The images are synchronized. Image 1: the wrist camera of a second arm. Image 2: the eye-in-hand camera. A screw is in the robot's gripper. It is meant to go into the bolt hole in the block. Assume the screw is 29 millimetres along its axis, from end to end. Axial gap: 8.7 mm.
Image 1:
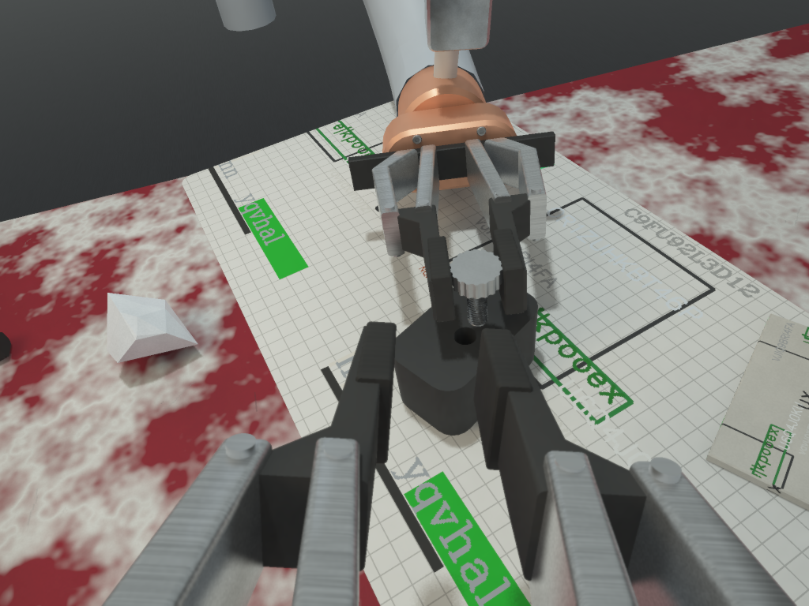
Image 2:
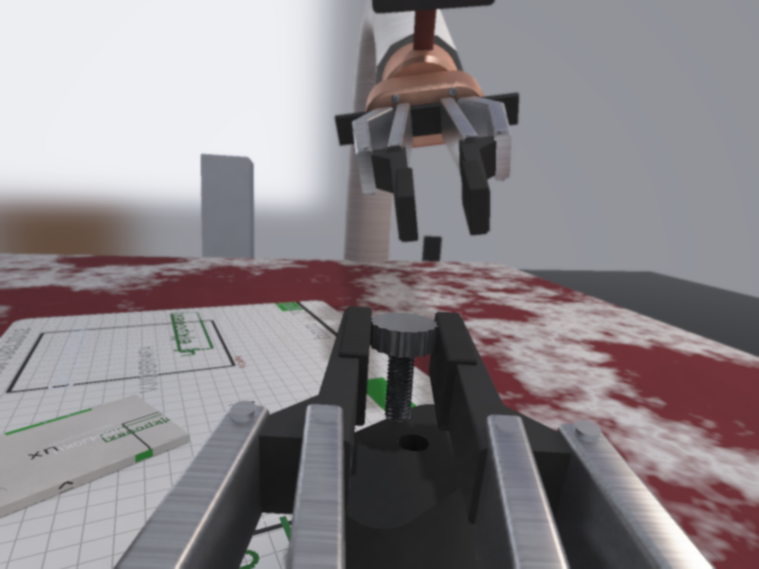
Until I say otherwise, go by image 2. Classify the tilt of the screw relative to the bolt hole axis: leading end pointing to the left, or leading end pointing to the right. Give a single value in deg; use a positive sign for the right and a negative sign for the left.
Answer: 0

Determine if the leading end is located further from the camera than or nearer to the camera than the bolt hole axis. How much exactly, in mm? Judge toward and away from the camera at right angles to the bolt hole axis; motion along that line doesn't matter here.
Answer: nearer, 1.1 mm

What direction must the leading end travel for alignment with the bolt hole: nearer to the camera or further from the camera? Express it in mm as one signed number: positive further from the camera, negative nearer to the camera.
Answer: 1.1
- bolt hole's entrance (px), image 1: (465, 335)
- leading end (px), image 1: (477, 319)
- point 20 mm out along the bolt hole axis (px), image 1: (463, 302)
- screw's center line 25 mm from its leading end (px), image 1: (476, 274)
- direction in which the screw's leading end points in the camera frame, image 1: [0.11, 0.69, 0.71]
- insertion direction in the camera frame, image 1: [0.11, 0.69, 0.71]
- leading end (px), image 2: (397, 416)
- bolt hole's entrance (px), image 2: (413, 442)
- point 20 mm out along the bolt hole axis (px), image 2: (418, 380)
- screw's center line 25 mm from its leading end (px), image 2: (403, 335)
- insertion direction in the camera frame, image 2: [-0.06, 0.98, 0.21]
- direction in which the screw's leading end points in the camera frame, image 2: [-0.06, 0.98, 0.21]
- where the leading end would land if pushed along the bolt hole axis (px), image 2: (395, 442)
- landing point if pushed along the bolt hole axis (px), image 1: (478, 333)
